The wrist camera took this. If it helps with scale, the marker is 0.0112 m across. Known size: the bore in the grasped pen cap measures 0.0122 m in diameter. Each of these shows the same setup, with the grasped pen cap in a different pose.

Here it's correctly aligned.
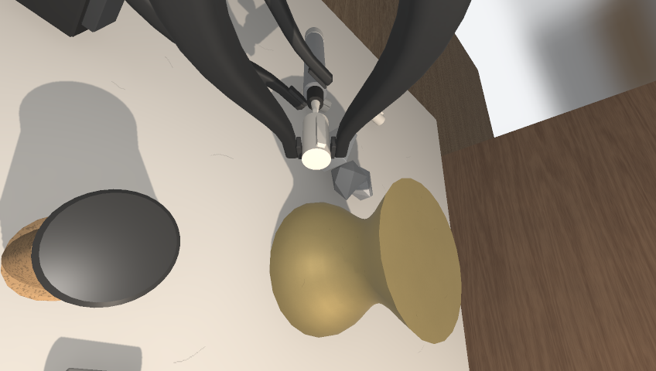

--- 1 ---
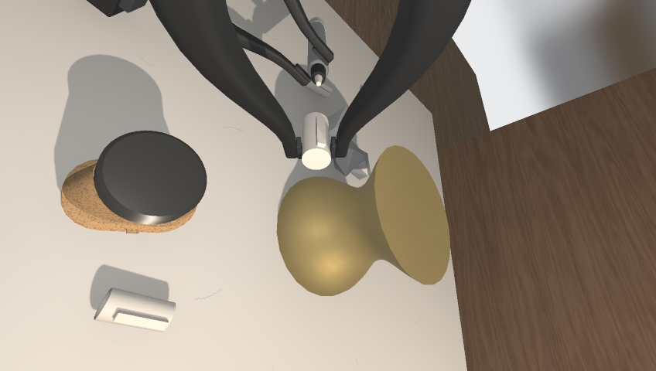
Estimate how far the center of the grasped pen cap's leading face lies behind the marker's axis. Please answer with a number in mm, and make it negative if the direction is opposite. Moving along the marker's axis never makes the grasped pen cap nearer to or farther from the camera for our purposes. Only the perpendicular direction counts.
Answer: 0
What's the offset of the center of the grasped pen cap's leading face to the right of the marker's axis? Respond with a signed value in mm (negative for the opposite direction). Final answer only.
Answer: -3
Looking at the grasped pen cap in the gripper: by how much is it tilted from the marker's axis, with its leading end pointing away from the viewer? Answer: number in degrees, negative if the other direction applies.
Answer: -1

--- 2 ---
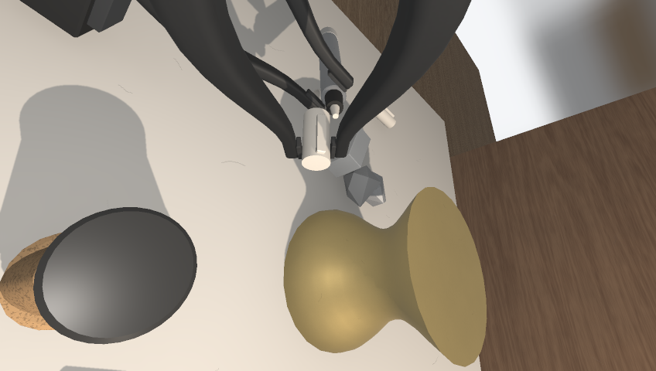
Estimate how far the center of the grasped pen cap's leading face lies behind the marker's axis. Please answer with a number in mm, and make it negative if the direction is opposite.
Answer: -2
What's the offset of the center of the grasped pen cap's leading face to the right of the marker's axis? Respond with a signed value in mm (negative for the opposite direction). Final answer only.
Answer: -10
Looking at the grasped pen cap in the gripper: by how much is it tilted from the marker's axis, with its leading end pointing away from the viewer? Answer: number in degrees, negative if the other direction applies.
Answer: -14

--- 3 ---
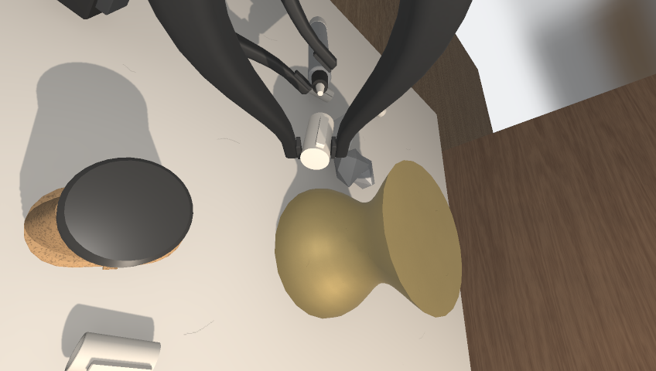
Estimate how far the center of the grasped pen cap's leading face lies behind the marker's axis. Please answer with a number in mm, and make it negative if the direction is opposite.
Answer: 4
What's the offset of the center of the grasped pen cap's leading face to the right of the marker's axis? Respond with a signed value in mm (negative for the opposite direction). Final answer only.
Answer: 0
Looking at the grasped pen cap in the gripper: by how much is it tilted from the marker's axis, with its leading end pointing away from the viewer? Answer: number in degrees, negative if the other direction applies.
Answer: 1

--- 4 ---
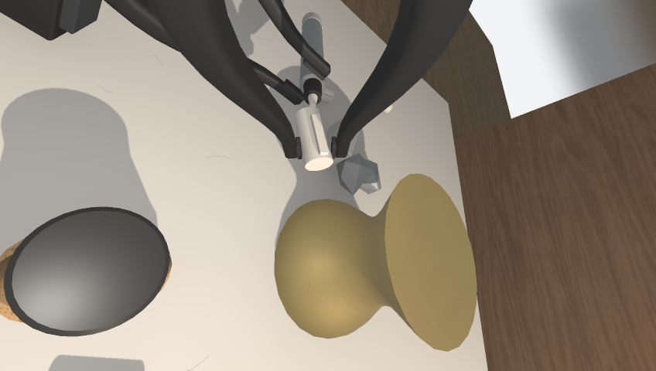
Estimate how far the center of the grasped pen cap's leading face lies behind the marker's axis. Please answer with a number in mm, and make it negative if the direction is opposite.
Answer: 1
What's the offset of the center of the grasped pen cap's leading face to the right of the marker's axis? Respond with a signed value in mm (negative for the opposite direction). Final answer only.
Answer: -3
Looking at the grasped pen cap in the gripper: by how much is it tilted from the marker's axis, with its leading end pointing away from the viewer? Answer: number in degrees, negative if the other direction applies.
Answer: -17

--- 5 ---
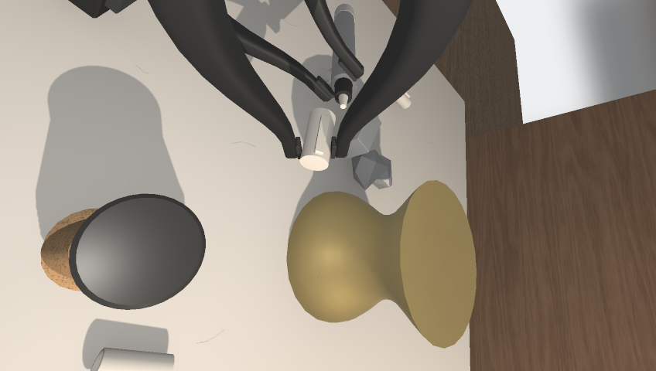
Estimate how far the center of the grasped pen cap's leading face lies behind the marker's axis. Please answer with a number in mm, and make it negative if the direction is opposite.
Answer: 0
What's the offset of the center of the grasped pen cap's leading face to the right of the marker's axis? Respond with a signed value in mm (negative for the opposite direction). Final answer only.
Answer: -11
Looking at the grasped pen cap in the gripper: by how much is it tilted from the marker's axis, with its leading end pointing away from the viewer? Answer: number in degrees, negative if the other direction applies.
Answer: -8

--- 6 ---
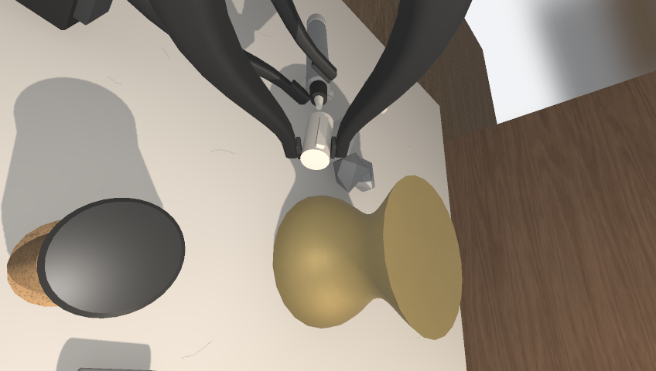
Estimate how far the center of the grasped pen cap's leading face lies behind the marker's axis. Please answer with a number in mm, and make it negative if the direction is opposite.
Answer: 3
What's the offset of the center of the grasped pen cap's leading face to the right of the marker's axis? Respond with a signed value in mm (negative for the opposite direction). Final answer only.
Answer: 1
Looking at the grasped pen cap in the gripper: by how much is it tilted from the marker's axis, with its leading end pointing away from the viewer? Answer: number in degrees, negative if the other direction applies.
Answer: 2

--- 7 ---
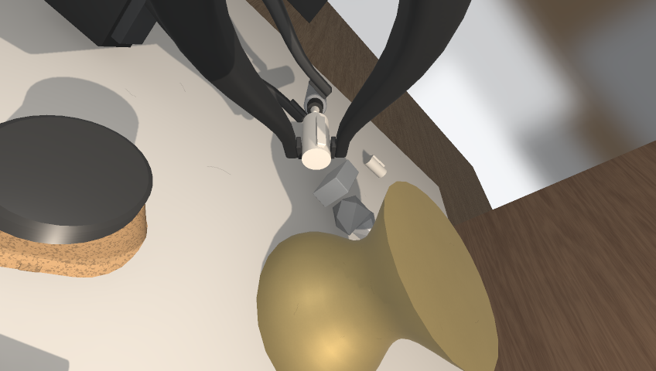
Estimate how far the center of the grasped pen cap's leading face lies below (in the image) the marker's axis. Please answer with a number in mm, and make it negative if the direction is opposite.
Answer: 2
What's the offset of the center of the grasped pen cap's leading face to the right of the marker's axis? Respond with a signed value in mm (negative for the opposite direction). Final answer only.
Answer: 1
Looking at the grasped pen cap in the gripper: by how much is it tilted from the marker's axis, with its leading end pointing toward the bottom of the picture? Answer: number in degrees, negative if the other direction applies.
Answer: -20
